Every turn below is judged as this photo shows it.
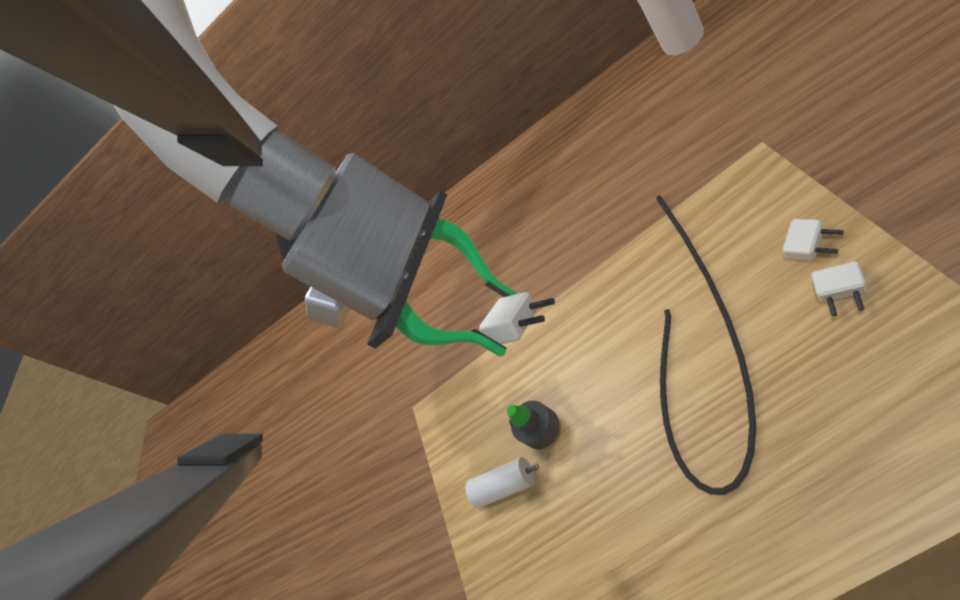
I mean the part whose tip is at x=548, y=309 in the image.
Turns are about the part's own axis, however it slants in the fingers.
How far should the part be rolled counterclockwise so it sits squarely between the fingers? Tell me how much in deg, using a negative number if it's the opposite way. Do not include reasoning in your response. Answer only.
19.1
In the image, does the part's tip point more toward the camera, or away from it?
Toward
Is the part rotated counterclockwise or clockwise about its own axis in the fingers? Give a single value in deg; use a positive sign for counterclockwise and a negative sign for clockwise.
-19.1
